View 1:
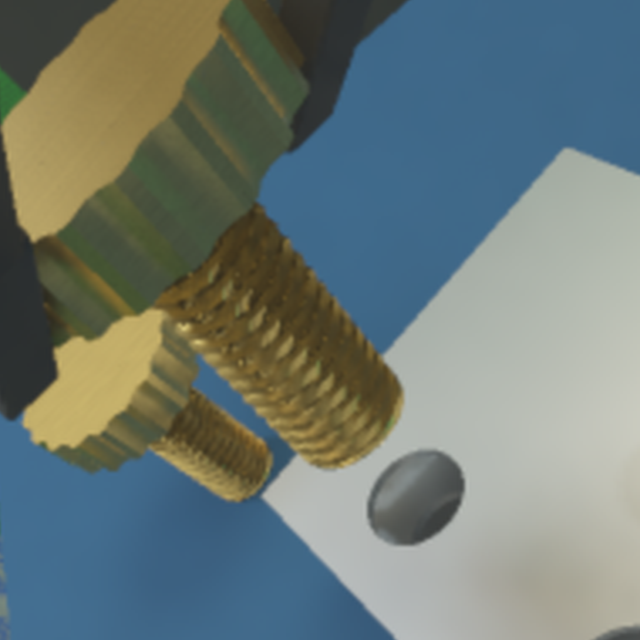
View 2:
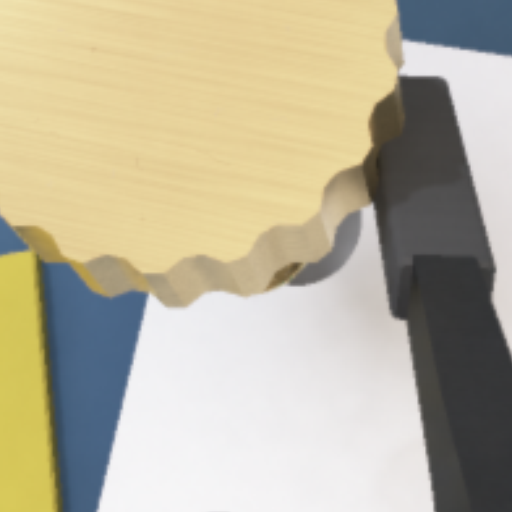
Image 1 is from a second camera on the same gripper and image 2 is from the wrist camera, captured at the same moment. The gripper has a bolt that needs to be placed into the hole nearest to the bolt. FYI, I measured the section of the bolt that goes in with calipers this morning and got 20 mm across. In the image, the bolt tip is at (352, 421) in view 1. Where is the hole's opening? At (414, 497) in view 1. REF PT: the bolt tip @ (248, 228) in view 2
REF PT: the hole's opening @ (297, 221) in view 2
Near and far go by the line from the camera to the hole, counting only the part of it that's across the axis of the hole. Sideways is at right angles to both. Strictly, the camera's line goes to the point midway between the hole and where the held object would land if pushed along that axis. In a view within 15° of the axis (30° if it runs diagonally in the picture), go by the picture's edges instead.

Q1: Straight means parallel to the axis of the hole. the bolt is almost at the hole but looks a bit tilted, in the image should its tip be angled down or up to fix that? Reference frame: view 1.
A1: its tip should be angled up.
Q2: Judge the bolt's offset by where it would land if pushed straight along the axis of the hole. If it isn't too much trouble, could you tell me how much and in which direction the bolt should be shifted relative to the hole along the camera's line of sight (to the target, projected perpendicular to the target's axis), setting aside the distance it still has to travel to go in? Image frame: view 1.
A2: 7 mm away from the camera
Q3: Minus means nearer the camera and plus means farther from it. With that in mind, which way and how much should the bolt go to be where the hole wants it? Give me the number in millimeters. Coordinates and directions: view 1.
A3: +7 mm
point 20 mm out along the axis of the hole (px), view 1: (363, 452)
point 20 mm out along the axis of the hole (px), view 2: (268, 196)
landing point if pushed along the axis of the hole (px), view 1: (446, 506)
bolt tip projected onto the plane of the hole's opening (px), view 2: (303, 268)
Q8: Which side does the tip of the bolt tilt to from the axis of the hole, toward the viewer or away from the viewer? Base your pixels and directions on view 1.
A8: toward
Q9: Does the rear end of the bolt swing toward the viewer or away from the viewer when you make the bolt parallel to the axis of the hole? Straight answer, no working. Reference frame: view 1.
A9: toward
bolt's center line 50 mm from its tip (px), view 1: (153, 198)
